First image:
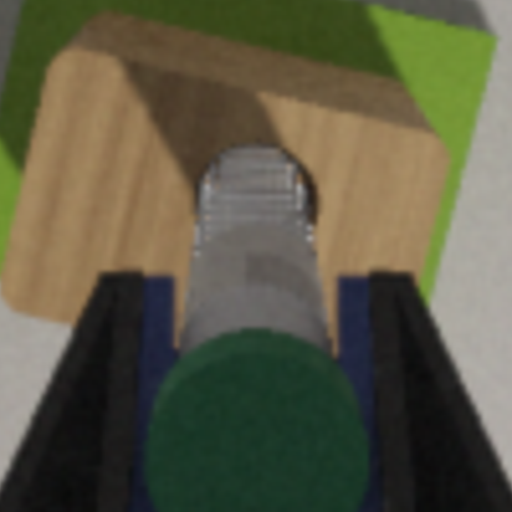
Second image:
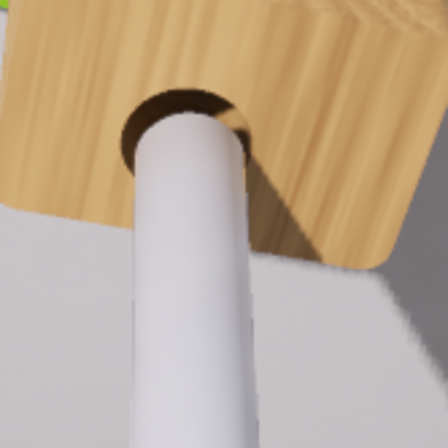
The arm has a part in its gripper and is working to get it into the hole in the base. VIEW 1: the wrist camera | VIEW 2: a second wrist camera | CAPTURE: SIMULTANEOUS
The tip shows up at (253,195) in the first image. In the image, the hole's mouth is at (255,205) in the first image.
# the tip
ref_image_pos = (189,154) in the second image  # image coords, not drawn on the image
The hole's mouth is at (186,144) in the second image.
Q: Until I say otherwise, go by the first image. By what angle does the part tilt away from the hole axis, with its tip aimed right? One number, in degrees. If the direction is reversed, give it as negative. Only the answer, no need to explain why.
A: 0

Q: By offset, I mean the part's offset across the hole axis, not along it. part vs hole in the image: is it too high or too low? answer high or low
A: high

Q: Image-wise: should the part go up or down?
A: Down
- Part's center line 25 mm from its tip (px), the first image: (253,236)
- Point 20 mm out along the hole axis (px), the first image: (256,238)
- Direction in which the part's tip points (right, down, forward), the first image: [0.00, -0.14, 0.99]
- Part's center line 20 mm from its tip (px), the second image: (192,280)
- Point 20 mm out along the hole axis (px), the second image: (188,270)
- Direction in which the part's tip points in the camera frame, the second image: [-0.03, -0.73, 0.68]
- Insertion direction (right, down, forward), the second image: [-0.03, -0.73, 0.68]
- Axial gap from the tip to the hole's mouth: 0 mm
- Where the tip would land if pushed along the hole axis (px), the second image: (189,153)
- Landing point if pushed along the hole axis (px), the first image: (253,194)
